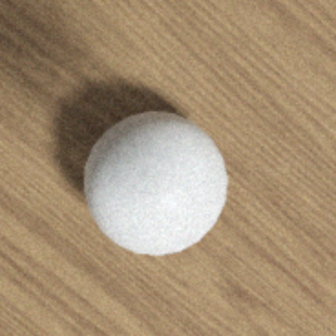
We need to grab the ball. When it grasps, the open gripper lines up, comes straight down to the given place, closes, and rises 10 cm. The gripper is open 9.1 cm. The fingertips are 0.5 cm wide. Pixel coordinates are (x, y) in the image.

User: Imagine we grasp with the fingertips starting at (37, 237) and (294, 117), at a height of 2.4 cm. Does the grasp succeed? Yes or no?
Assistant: Yes
